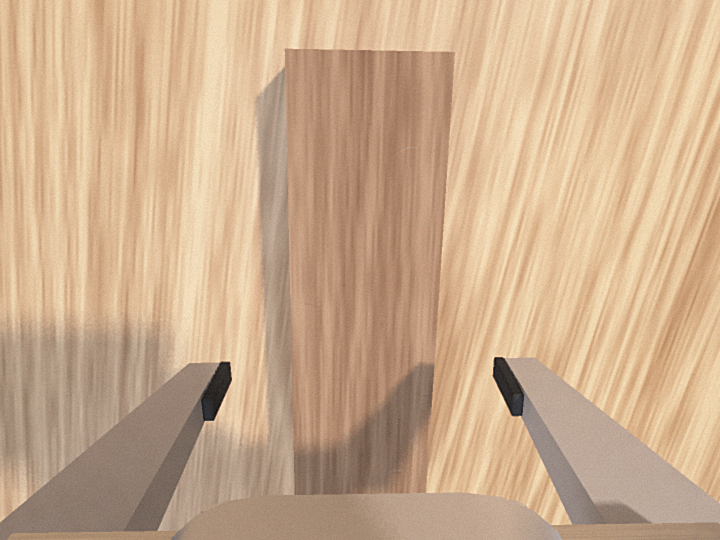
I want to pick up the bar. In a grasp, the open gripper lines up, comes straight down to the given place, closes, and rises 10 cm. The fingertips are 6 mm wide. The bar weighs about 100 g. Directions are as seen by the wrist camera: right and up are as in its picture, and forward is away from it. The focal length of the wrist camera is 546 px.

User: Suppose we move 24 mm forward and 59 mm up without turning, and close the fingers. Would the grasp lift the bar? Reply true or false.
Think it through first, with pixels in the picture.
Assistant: Open fingertips: [251, 155] and [473, 151]
Their height above the table: 15 mm
Way in: clear.
The fingers overlap it by 10 mm from their tips.
Width at the pads: 43 mm
Once gripped, the pads press on it head-on.
Weight: about 100 g
Center of mass: [363, 311], 51 mm horizontally from the middle of where it's gripped
The pads can hold that.
Answer: true

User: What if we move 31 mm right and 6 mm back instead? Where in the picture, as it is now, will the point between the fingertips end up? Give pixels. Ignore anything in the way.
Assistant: [490, 372]

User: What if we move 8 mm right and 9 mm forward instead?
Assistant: [391, 362]

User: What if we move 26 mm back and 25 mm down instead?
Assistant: [362, 518]

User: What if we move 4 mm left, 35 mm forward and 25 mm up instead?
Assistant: [348, 267]
